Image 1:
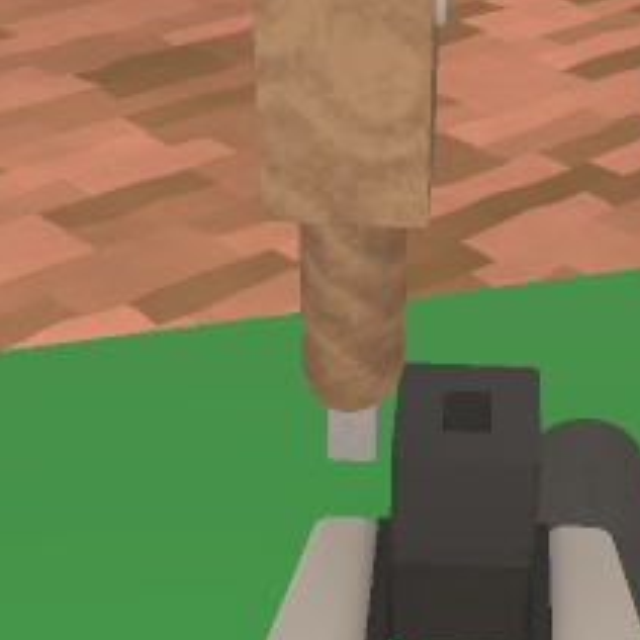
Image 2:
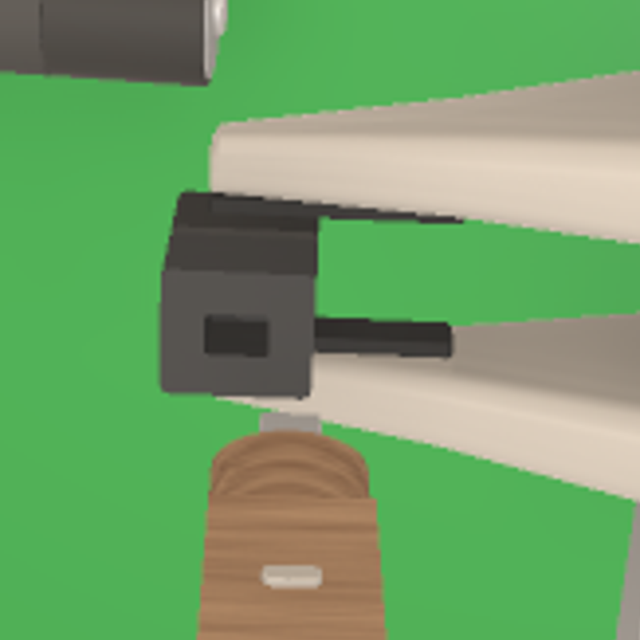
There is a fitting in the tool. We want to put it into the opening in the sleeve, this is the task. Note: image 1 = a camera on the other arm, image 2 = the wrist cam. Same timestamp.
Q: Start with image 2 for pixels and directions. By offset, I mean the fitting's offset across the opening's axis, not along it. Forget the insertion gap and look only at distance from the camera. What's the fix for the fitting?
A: Move it toward the camera.
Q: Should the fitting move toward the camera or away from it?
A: toward
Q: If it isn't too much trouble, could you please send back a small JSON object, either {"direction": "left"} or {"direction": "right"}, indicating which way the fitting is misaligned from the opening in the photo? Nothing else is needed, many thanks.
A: {"direction": "right"}
